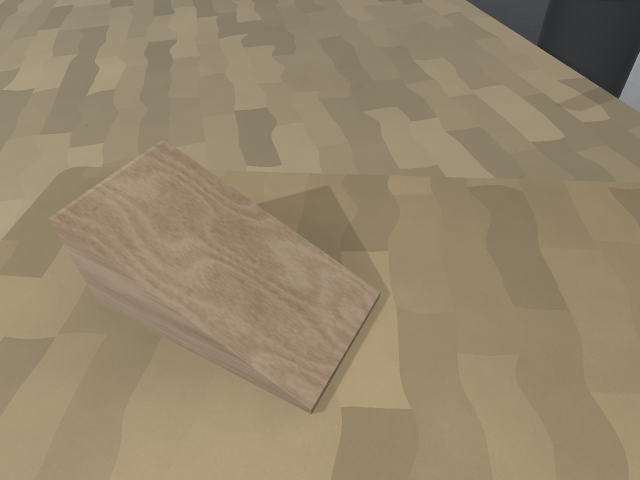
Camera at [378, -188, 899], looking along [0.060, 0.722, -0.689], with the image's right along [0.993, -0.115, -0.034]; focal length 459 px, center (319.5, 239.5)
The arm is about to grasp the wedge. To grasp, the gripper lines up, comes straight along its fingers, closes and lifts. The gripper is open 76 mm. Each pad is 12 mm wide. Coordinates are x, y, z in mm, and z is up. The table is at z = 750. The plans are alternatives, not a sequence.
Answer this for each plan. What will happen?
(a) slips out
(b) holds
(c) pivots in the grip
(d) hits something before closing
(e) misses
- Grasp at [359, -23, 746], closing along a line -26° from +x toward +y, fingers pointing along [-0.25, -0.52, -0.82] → d
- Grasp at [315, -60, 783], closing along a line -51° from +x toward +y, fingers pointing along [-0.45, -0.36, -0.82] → a
